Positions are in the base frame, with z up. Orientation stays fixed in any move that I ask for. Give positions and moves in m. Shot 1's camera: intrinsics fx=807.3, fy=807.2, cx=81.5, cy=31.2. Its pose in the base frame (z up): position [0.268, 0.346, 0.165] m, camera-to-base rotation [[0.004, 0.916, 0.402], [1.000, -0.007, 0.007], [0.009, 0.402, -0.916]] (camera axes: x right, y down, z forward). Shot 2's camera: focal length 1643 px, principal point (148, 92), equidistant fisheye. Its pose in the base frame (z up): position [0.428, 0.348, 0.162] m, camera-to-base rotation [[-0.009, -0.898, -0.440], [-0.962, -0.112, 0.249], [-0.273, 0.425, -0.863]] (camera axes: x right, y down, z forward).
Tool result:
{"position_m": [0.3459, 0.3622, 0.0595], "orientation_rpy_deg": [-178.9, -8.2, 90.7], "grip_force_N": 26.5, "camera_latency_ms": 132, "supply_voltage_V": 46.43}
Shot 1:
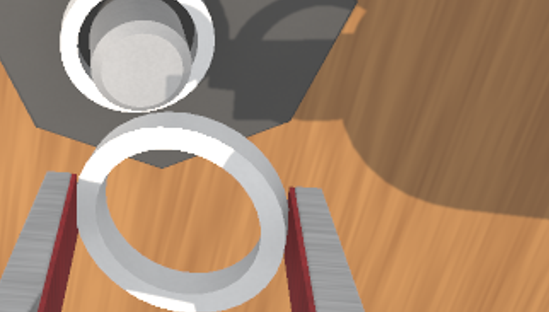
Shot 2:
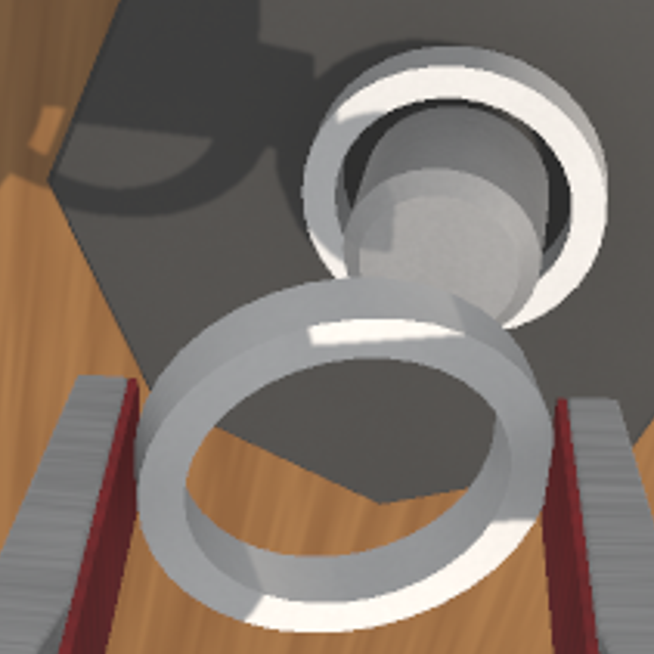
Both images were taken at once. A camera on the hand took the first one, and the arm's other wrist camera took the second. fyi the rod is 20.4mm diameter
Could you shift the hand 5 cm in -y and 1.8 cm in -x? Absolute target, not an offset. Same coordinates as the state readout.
[0.3279, 0.3122, 0.0595]

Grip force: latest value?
26.5 N

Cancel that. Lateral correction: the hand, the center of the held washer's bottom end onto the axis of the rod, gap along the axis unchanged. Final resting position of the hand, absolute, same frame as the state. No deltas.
[0.3406, 0.3584, 0.0595]
